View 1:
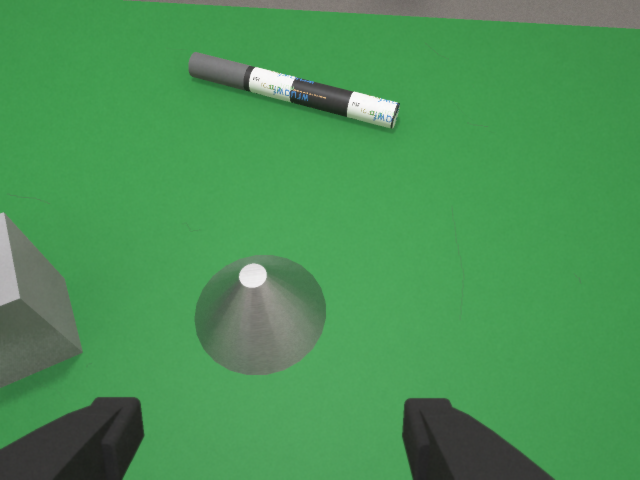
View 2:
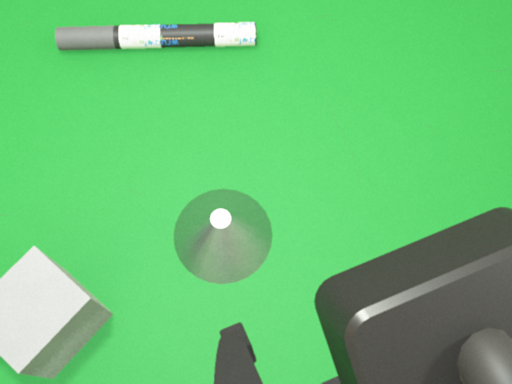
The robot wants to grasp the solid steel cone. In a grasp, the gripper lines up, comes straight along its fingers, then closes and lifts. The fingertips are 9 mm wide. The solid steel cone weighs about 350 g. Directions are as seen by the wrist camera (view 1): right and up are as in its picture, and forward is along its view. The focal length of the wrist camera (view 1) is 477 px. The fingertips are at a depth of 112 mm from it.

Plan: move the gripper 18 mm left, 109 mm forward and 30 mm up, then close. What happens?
It slips out of the fingers as they lift.
